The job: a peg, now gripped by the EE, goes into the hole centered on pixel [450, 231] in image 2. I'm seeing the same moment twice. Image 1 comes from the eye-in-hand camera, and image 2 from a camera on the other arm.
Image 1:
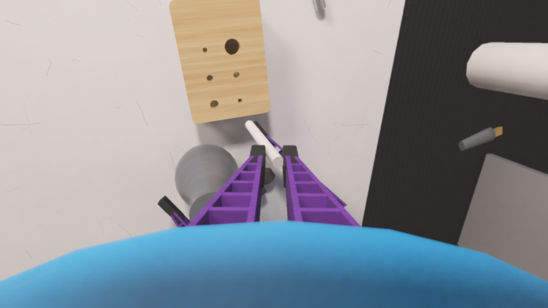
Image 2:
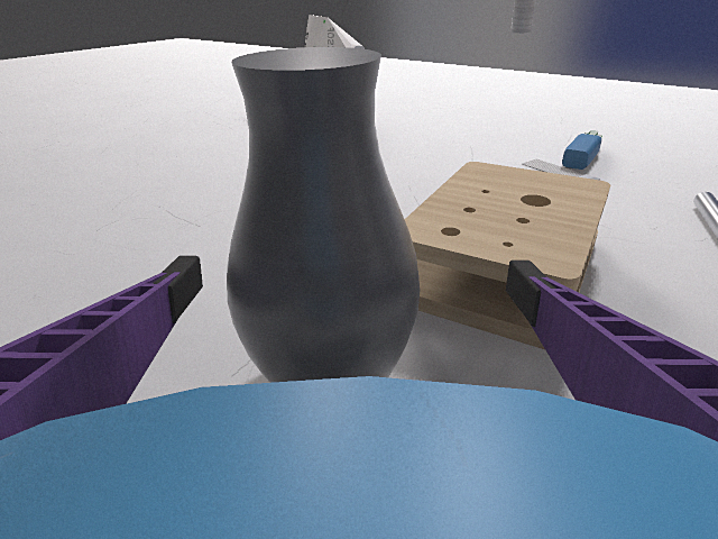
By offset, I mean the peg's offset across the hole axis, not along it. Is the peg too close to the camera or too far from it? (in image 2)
Too close

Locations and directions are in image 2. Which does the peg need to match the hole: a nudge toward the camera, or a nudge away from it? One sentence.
It needs a nudge away from the camera.

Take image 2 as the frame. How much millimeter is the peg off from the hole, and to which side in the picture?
15 mm to the right

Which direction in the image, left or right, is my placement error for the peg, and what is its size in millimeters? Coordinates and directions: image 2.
Right, 15 mm

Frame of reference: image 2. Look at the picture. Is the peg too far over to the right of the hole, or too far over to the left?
right
